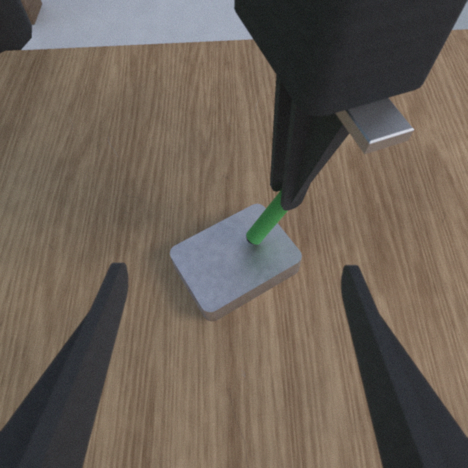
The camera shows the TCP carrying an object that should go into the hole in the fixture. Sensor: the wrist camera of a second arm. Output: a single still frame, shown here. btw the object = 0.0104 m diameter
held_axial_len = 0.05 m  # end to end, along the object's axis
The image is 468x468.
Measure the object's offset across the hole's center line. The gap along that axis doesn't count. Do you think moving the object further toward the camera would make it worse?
Yes

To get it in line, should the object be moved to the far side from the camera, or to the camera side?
To the far side from the camera, 4 mm.

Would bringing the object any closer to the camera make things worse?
Yes

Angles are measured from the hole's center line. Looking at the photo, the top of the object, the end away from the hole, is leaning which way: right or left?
right

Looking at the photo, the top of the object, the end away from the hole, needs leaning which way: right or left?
left

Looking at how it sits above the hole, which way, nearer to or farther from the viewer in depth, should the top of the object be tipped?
Toward the viewer

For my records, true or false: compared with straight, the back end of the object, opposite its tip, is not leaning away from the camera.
False

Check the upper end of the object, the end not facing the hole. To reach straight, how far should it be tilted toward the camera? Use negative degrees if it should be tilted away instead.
13.1°
